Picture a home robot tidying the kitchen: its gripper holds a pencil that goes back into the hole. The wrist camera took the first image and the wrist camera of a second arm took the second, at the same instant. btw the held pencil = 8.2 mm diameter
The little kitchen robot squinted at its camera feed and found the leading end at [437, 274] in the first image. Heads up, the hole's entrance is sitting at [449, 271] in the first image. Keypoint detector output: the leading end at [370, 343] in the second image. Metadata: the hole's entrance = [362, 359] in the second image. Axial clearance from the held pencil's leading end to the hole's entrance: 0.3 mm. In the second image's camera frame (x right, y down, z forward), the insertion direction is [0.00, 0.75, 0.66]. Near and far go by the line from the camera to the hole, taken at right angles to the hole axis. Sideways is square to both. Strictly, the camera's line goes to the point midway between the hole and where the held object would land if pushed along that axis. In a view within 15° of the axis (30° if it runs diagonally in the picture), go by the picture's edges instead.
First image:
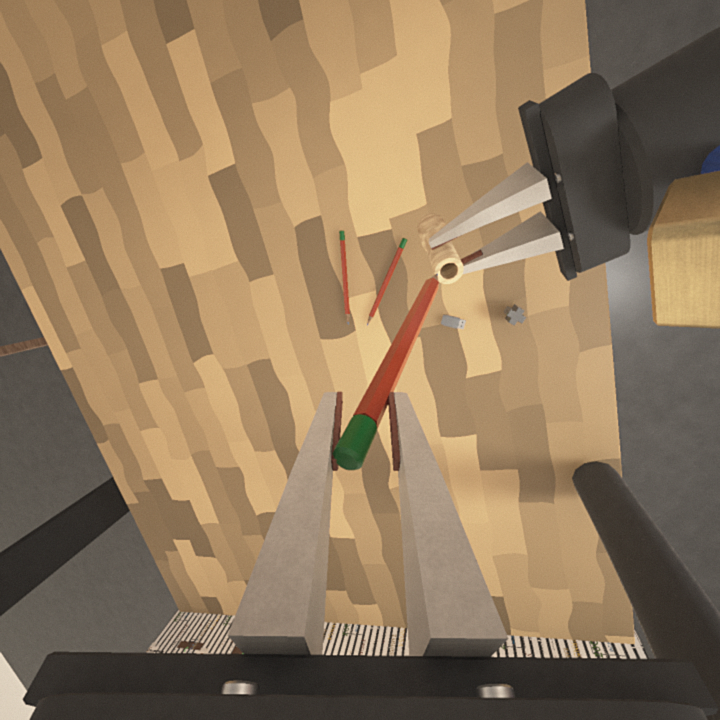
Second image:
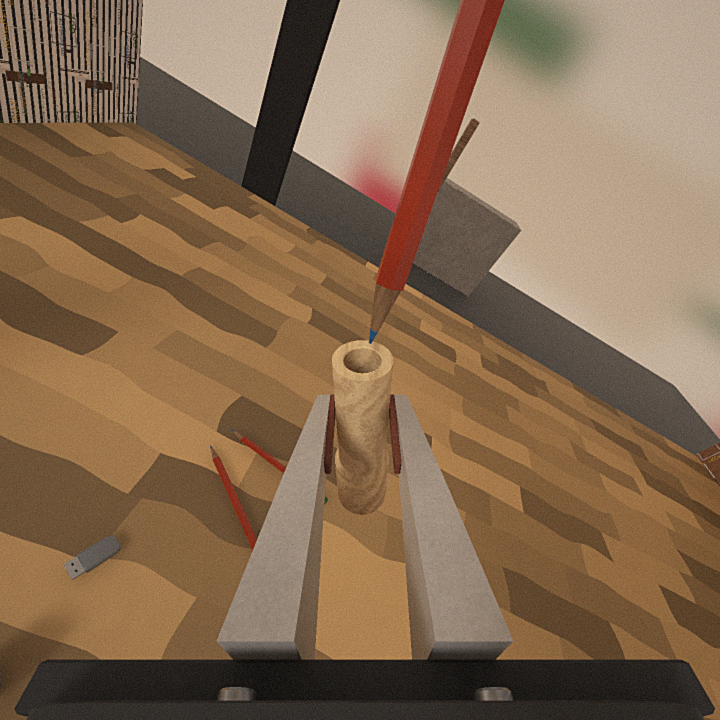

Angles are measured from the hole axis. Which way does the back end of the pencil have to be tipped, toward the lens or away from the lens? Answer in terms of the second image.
Toward the lens
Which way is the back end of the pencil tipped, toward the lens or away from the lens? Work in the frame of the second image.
Away from the lens
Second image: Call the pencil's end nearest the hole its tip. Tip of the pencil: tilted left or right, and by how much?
Left by 15°
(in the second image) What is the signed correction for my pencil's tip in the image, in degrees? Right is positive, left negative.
15°
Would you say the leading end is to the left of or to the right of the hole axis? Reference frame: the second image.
Right
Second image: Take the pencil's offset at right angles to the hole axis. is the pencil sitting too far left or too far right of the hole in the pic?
too far right
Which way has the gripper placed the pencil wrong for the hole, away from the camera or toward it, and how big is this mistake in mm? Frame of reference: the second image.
Away from the camera, 6.6 mm.
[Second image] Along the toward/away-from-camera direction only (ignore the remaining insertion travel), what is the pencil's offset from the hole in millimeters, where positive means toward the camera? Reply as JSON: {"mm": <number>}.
{"mm": -6.6}
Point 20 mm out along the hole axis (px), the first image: [456, 288]
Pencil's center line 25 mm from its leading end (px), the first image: [429, 289]
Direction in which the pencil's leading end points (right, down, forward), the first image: [0.34, -0.52, 0.78]
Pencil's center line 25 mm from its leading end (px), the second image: [398, 255]
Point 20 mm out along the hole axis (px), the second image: [362, 293]
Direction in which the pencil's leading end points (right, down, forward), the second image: [-0.27, 0.85, 0.46]
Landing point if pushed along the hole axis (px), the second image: [370, 344]
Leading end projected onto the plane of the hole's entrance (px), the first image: [437, 273]
